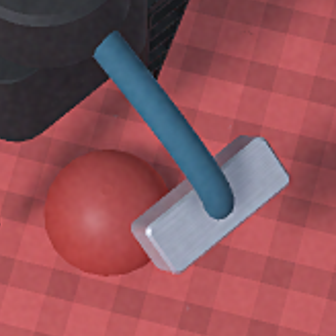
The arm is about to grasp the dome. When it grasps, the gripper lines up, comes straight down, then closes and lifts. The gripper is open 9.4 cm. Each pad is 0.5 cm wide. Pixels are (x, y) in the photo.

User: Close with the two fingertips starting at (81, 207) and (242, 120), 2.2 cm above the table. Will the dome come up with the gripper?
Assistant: No
